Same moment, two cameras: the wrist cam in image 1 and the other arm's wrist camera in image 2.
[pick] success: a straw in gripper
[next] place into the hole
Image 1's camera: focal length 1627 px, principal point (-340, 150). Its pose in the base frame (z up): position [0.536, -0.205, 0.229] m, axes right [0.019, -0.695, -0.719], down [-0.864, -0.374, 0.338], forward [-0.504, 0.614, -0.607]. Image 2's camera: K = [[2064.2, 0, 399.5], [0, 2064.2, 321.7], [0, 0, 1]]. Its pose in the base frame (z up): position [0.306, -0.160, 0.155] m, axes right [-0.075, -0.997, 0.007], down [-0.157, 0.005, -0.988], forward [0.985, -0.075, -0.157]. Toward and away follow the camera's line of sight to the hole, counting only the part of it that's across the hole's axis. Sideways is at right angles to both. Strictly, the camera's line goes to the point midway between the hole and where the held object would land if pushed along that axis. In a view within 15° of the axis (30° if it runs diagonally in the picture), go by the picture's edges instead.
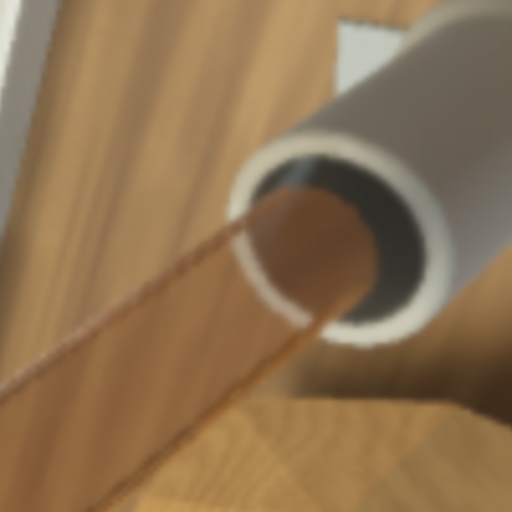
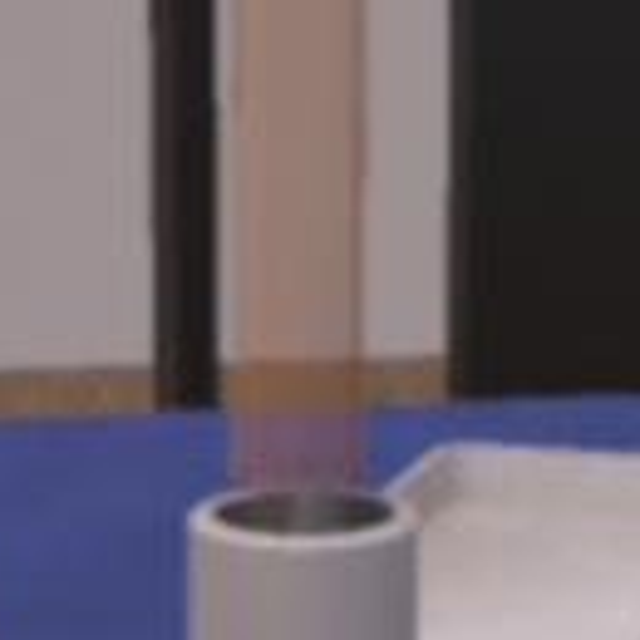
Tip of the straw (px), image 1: (311, 248)
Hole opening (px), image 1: (332, 241)
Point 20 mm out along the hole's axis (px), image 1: (203, 344)
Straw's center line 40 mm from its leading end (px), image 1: (12, 481)
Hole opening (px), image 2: (304, 512)
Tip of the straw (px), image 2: (298, 477)
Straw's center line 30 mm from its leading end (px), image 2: (297, 97)
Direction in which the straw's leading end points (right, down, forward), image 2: [-0.01, 0.99, 0.15]
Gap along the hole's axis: 2.8 mm
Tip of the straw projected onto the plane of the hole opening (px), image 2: (298, 511)
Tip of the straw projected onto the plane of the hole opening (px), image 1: (327, 235)
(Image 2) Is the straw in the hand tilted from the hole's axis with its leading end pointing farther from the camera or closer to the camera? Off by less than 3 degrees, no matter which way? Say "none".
none
